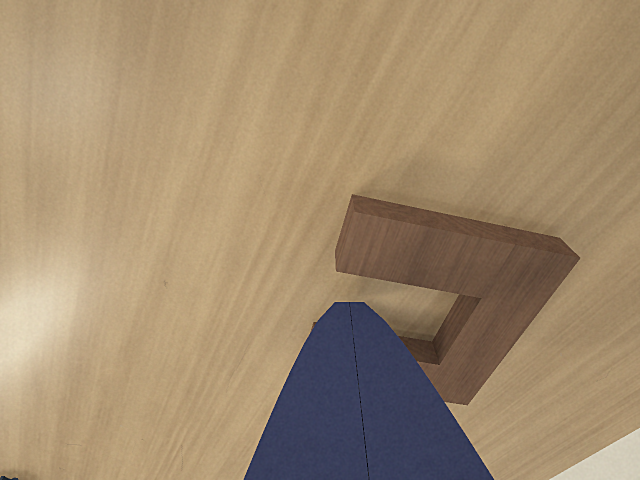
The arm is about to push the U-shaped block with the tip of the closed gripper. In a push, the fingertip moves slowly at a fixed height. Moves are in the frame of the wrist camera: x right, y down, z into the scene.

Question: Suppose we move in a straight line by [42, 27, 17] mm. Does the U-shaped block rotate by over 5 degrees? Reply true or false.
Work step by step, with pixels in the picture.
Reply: The push goes from [348, 309] to [443, 364].
In the picture, it goes mostly right.
The center of mass is at [431, 318].
The push's line passes below the center of mass.
Pushing right, below the center of mass, turns it counterclockwise.
Answer: true
